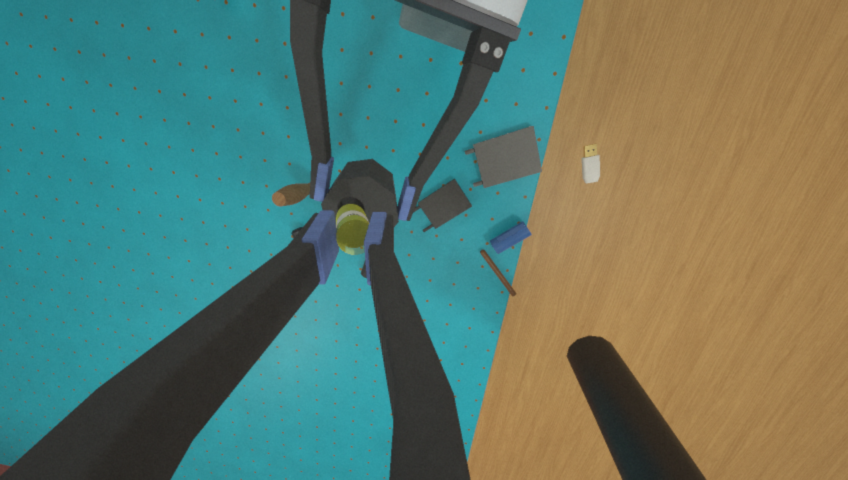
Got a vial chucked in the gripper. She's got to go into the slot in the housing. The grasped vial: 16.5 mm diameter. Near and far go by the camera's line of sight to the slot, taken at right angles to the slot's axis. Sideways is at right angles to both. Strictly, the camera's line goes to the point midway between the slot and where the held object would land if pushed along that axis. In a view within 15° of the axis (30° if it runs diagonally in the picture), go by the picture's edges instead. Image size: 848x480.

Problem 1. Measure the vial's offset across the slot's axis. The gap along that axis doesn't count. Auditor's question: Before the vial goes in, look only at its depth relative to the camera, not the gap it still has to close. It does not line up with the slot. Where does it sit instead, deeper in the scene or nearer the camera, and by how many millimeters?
Nearer the camera, 6 mm
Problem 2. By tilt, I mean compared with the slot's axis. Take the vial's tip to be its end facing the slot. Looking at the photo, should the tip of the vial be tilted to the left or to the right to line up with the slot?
To the right.
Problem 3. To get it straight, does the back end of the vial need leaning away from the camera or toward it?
Away from the camera
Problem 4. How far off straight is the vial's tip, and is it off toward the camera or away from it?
11°, away from the camera
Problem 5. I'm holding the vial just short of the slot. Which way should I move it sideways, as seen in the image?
Left.
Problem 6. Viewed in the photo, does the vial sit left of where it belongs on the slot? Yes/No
No
